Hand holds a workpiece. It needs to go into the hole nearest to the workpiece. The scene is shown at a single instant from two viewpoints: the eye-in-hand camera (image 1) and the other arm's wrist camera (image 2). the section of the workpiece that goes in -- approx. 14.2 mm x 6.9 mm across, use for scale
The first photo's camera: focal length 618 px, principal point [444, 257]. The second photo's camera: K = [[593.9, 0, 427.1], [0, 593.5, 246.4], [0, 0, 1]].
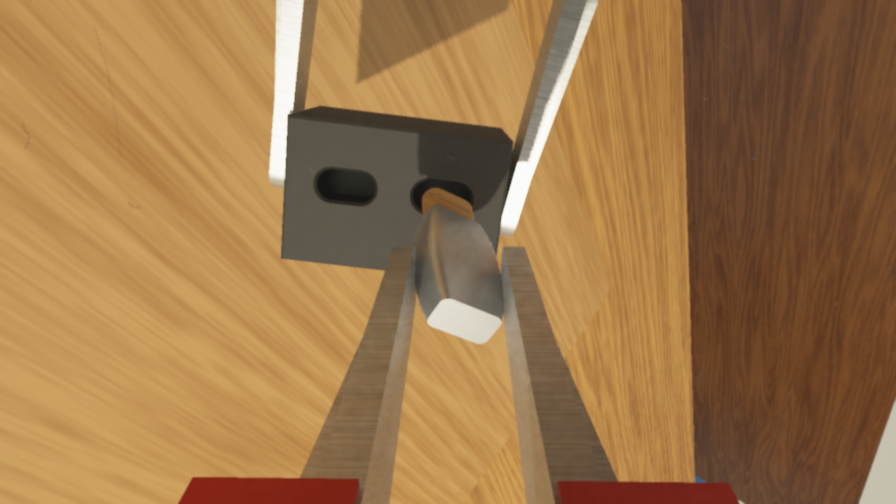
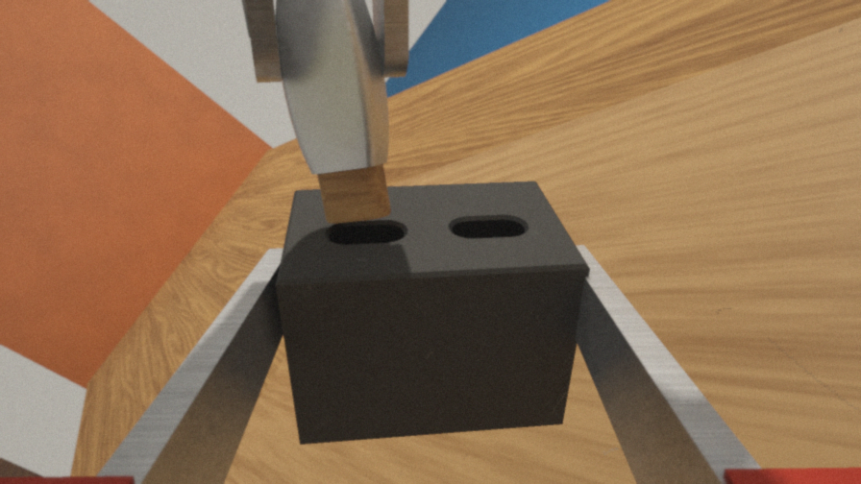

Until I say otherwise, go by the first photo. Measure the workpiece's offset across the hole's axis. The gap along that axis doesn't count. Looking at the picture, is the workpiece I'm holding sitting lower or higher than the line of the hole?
lower
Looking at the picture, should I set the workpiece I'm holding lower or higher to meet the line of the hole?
higher
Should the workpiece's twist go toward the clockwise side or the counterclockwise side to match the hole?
counterclockwise
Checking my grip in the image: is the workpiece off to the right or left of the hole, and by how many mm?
Right, 1 mm
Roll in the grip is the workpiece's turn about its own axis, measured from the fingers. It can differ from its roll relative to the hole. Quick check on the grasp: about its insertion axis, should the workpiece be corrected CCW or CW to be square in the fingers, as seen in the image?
CCW
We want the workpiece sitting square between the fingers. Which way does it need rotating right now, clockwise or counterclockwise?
It needs rotating counterclockwise, by 31°.
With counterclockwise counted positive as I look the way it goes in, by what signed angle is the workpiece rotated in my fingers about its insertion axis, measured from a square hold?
-31°
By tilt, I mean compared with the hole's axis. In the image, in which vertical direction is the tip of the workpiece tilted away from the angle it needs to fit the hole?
Up
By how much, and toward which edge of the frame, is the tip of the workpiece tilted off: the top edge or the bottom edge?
20° toward the top edge
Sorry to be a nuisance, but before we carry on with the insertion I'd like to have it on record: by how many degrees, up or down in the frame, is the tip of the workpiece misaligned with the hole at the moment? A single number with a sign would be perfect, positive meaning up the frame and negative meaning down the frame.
+20°
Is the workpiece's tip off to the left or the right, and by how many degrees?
The left, 5°
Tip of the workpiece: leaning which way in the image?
Left
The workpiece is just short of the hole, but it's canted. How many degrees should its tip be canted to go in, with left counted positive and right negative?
-5°
